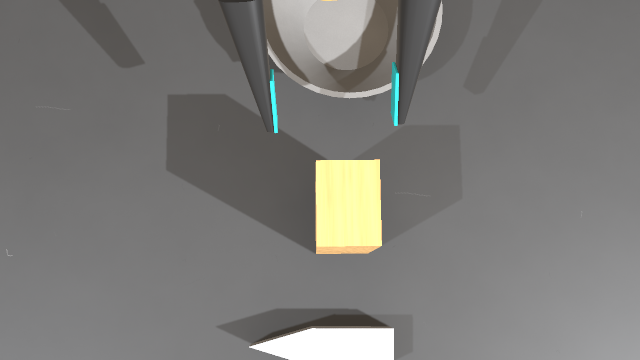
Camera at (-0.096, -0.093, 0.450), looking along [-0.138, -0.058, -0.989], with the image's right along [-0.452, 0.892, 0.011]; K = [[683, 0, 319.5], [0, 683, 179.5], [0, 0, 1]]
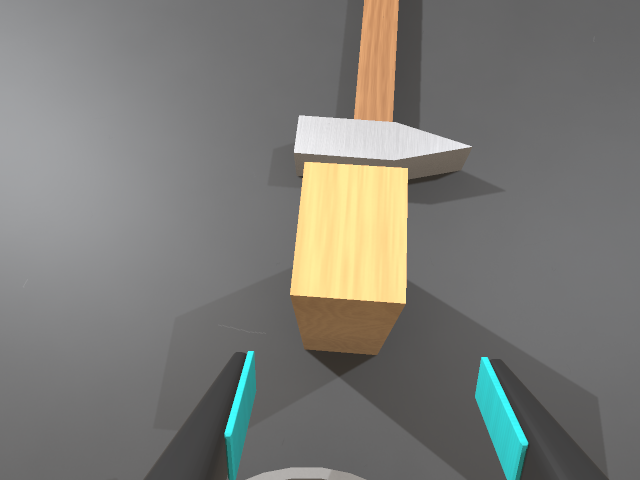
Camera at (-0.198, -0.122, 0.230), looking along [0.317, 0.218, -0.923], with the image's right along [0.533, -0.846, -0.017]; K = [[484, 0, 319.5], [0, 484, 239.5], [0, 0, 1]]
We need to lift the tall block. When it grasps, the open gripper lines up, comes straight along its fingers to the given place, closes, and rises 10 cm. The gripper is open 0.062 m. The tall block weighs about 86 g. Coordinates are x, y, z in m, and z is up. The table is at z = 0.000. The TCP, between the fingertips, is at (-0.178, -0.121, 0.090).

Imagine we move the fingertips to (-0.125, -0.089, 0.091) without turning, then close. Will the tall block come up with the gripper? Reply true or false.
true

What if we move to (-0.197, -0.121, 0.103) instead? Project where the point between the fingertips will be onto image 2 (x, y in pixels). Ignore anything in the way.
(330, 435)

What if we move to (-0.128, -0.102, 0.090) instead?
(390, 205)
